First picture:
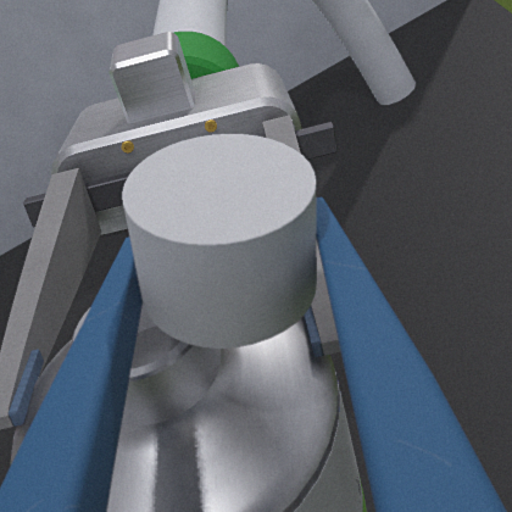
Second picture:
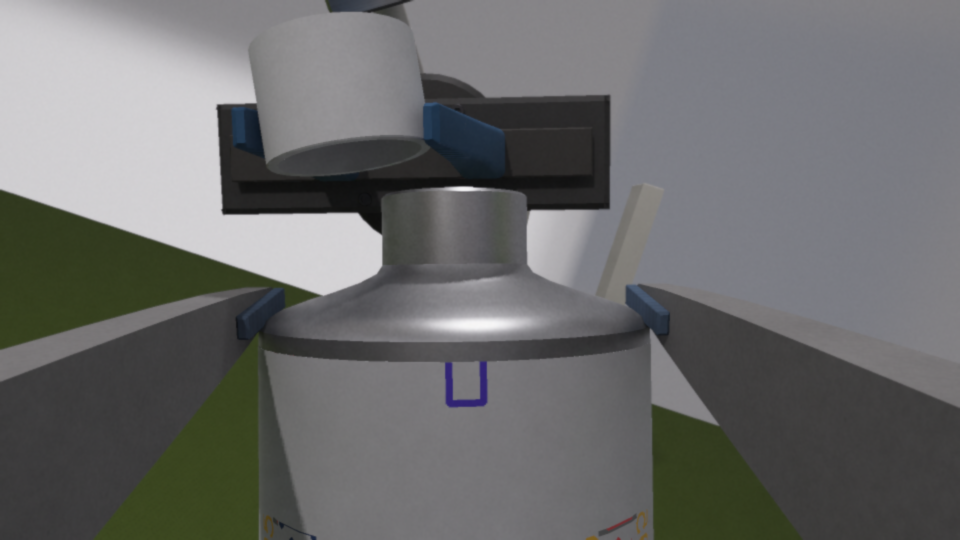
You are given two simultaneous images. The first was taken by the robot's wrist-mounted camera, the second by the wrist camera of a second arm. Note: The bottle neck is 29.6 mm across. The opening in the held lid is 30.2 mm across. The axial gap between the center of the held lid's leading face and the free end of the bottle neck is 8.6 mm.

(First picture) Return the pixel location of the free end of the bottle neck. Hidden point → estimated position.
(137, 323)
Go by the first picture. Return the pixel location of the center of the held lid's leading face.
(229, 282)
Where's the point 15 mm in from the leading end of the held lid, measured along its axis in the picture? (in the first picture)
(222, 222)
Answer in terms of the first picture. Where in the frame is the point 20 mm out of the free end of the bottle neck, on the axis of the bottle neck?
(106, 253)
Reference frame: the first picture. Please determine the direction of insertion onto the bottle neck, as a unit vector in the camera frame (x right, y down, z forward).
[0.23, 0.81, 0.53]
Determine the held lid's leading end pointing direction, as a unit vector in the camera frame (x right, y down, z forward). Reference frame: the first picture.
[0.08, 0.83, 0.55]
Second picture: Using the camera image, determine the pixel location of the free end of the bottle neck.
(454, 196)
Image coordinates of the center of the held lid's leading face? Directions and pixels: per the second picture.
(350, 158)
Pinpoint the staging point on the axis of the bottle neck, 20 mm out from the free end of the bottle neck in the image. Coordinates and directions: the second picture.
(453, 98)
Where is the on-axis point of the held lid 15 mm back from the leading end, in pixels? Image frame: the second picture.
(339, 88)
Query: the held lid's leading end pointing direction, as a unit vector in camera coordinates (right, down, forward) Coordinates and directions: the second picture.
[0.16, 0.99, -0.03]
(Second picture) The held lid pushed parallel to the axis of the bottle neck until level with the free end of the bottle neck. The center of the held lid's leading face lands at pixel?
(351, 199)
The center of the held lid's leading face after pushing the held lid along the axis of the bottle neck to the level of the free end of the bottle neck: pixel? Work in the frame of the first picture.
(238, 313)
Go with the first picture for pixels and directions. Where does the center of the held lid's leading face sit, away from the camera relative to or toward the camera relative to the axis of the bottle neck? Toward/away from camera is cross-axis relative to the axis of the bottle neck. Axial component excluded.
toward
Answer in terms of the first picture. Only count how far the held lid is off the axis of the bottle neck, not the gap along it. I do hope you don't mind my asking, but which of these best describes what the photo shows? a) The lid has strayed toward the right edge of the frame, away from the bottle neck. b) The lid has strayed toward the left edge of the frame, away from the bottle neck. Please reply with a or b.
a
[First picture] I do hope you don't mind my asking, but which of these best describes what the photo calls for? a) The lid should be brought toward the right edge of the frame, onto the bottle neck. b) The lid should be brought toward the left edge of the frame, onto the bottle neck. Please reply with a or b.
b
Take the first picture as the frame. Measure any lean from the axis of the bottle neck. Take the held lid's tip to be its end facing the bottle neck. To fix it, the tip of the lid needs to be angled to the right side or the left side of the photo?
It needs to be angled to the right side.
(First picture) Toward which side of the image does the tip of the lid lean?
Left
